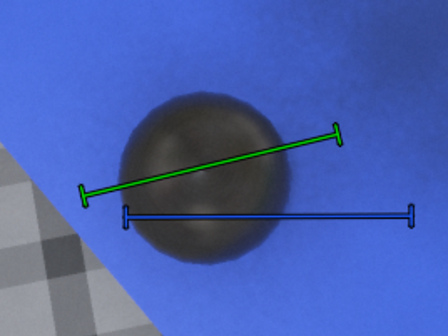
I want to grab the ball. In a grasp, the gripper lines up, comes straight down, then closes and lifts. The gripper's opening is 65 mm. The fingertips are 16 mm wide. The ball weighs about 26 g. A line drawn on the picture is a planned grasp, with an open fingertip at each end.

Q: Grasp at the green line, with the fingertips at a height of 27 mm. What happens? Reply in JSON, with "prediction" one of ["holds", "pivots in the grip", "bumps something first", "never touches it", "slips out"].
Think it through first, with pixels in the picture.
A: Open fingertips: (83, 195) and (337, 134)
Way in: clear.
The fingers overlap it by 17 mm from their tips.
Width at the pads: 41 mm
Once gripped, the pads press on it about 10° from head-on.
Weight: about 26 g
Center of mass: (204, 178), 2 mm horizontally from the middle of where it's gripped
The pads can hold that.
Answer: {"prediction": "holds"}
